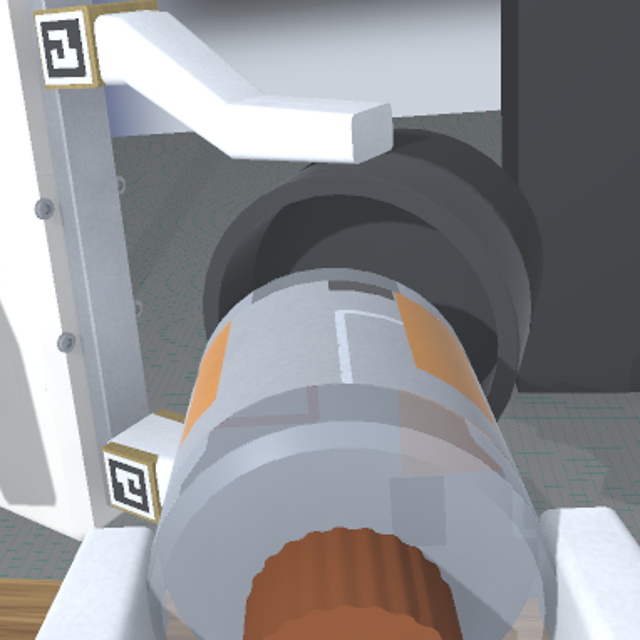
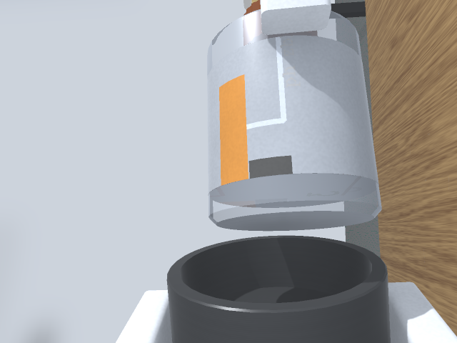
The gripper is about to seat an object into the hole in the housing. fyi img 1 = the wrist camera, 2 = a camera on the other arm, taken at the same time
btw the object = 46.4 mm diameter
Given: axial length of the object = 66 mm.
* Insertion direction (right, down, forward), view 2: [0.07, 0.99, 0.07]
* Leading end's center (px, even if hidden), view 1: (332, 391)
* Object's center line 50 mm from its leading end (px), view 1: (347, 592)
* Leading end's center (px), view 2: (292, 222)
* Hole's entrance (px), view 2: (272, 262)
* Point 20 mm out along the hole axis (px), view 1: (313, 382)
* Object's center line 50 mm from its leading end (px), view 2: (281, 62)
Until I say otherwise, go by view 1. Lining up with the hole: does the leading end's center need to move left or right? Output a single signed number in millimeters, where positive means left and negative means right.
0.6
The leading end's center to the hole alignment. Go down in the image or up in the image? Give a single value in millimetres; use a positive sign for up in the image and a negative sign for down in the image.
6.1
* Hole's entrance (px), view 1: (348, 334)
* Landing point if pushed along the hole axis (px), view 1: (350, 365)
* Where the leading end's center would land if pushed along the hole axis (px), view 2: (295, 261)
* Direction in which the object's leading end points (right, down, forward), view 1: [0.08, -0.29, 0.95]
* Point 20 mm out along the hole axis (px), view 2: (268, 191)
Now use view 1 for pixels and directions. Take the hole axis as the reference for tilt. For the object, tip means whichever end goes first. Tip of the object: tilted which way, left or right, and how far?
19.5° to the left
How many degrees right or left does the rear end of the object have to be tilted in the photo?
19.5° left.
